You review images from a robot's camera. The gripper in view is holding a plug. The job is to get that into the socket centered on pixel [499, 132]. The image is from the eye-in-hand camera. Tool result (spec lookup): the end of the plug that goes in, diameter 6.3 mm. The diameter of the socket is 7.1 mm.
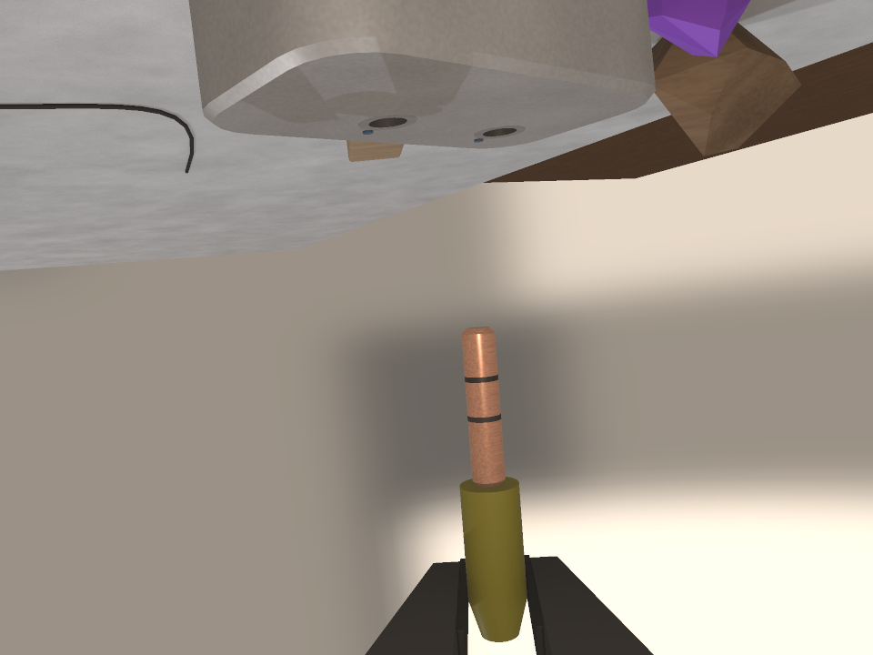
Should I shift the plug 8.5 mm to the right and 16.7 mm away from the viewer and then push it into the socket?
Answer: Not yet. Tilt the plug's rear end 2° to the right, pivoting on its leading end. Then make that move, and slide it straight in.
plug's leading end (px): x=477, y=327
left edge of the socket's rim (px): x=482, y=134
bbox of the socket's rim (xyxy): [482, 127, 516, 136]
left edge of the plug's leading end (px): x=466, y=328
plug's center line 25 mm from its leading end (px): x=487, y=458
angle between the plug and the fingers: 90°
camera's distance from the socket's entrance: 16.0 cm

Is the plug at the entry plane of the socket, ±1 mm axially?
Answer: no
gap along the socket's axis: 39.2 mm
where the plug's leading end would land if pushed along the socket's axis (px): x=454, y=118
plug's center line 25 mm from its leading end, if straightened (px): x=492, y=458
